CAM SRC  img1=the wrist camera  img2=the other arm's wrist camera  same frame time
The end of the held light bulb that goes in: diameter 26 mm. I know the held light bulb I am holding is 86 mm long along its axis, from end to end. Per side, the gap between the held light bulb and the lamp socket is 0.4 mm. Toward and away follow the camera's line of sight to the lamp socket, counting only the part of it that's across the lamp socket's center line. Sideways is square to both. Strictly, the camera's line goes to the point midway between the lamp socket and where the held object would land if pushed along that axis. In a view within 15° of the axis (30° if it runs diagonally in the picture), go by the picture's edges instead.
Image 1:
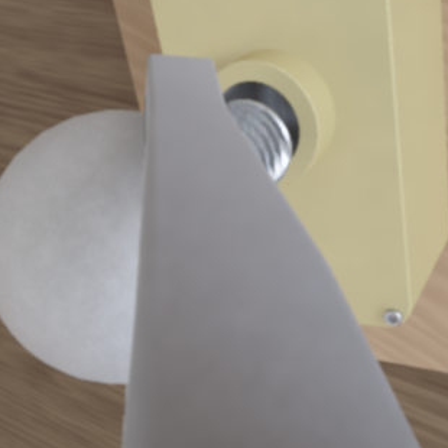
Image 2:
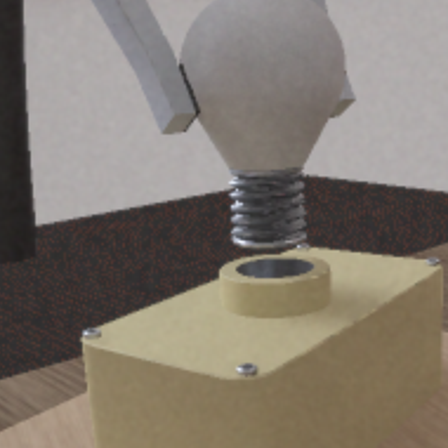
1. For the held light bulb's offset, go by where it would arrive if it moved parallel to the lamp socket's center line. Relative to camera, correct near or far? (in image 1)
Far

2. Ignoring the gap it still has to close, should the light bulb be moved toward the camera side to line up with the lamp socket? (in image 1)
No

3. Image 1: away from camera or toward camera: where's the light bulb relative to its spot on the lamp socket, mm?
toward camera, 1.6 mm

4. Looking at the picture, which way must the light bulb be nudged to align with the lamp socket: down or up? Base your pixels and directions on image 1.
Up
